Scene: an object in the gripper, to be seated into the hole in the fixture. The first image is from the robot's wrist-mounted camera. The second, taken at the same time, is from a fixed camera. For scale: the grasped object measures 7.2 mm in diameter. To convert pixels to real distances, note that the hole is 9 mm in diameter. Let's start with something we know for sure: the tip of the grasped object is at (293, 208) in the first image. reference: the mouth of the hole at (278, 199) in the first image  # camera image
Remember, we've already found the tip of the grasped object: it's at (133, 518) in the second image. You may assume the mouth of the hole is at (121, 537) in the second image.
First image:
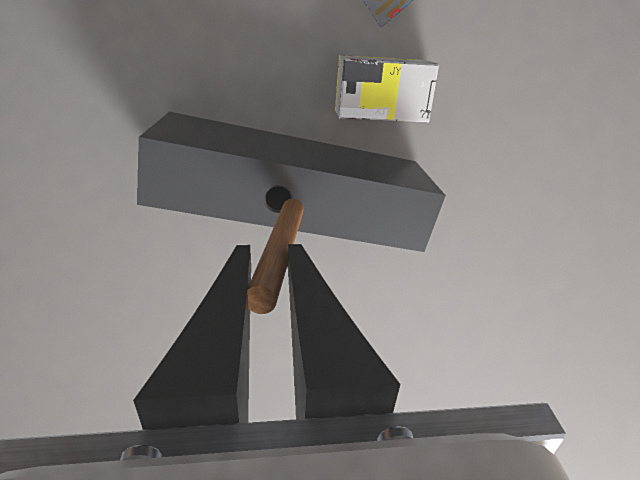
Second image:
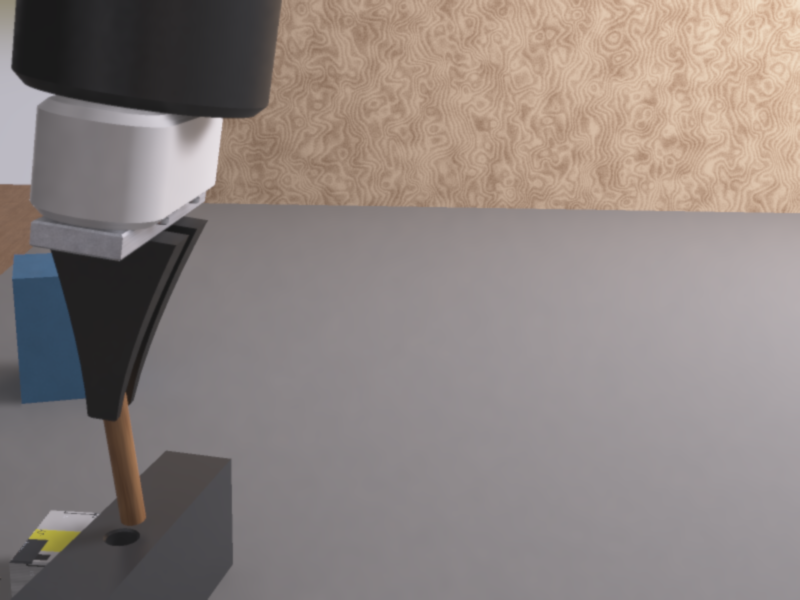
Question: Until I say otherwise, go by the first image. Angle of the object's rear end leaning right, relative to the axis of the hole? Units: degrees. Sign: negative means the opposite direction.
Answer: -8
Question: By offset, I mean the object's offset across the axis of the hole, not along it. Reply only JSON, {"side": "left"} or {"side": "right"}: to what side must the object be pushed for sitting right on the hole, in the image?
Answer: {"side": "left"}
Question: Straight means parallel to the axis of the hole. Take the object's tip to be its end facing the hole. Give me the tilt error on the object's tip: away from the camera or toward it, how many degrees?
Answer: Away from the camera, 3°
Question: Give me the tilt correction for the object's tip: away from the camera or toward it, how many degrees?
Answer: Toward the camera, 3°
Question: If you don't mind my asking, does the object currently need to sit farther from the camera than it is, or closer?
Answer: closer
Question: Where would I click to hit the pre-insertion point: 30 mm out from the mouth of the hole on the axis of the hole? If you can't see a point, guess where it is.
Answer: (276, 239)
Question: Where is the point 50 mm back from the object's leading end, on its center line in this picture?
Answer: (267, 281)
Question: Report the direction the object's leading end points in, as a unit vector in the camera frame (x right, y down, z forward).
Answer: [0.06, -0.41, 0.91]
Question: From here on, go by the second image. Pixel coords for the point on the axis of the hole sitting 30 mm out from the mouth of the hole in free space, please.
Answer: (116, 440)
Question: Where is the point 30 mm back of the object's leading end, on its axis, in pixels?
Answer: (118, 429)
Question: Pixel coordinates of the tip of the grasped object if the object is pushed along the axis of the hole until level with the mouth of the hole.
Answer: (133, 528)
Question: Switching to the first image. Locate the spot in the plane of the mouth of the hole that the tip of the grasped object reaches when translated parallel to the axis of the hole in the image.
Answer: (292, 204)
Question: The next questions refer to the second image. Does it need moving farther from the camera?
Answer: No.
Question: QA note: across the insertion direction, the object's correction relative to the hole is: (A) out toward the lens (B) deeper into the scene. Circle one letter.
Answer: A
